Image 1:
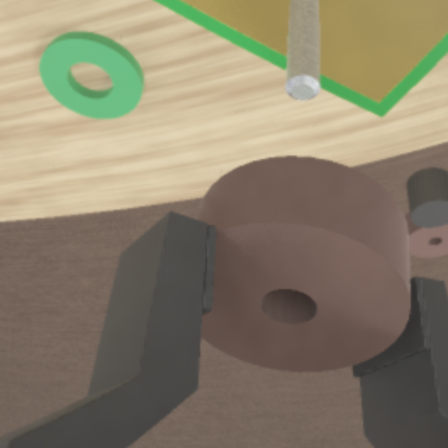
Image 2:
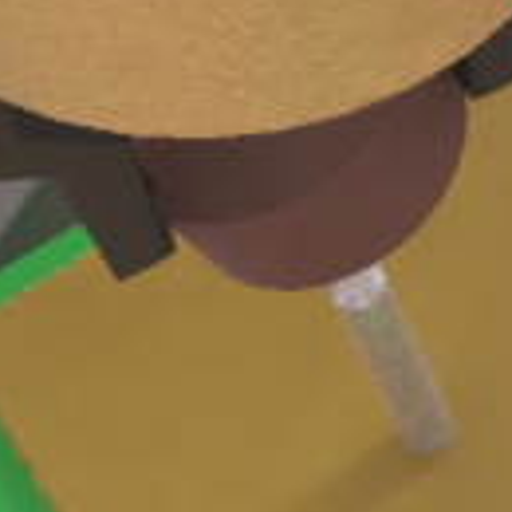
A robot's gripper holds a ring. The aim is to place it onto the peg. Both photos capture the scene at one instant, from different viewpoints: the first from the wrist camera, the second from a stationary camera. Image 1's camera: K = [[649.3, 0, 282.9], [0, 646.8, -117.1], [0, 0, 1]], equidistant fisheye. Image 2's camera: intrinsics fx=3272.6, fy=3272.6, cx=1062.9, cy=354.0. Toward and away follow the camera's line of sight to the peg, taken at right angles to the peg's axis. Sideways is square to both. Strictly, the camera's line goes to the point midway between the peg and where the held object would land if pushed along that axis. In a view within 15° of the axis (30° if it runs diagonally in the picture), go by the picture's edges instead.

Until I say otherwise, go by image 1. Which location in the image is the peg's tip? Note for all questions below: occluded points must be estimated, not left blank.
[302, 92]

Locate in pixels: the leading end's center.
[301, 237]

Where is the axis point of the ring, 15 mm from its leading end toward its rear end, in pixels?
[290, 296]

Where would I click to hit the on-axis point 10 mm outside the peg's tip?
[301, 125]

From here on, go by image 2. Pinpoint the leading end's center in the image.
[323, 151]

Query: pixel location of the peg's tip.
[354, 279]

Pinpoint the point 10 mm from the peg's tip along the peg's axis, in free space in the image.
[336, 241]

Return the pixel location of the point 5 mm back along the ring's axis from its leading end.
[304, 130]

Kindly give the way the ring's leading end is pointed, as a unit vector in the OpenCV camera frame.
[0.27, 0.43, 0.86]

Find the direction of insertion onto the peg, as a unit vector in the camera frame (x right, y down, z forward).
[0.04, 0.46, 0.89]

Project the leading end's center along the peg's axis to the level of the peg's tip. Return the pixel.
[387, 287]

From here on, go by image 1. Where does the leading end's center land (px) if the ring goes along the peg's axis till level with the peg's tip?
[304, 107]

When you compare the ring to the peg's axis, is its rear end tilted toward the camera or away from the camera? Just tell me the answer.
toward

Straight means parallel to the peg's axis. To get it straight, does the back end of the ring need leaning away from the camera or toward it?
Away from the camera

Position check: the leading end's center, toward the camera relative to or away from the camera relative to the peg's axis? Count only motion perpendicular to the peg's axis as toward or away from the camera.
away

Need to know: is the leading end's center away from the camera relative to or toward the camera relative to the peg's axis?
away
